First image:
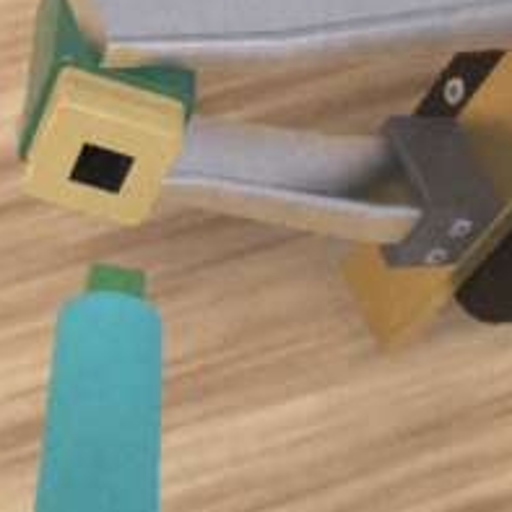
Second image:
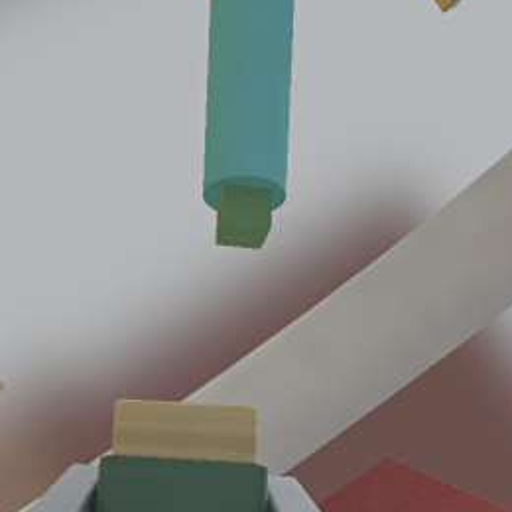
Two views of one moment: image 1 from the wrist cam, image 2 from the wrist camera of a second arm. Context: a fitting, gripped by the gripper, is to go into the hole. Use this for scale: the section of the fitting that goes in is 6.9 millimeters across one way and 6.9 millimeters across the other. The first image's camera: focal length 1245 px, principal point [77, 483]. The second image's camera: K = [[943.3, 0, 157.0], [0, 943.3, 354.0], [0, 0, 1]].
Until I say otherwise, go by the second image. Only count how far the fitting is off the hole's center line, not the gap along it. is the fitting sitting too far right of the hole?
yes
